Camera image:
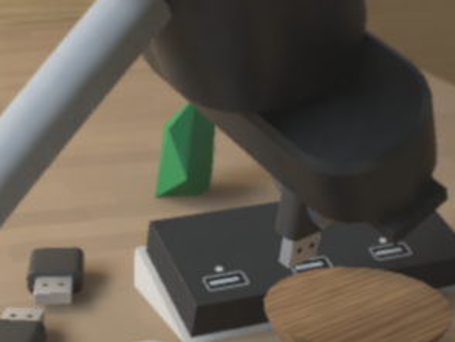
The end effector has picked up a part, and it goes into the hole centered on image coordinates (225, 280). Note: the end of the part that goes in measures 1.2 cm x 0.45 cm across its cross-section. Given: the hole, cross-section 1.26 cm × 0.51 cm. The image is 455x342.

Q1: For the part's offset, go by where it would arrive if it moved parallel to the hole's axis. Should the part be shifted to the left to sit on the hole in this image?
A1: Yes
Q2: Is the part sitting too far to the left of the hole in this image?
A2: No
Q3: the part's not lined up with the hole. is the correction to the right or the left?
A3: to the left
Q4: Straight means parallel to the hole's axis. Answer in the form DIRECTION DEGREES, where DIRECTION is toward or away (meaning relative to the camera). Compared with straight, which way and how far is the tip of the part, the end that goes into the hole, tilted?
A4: toward 4
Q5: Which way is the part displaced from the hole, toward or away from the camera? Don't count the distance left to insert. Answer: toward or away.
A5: away
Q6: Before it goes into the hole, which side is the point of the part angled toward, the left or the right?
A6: It's angled toward the right.
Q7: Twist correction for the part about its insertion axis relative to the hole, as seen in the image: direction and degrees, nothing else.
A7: clockwise 16°
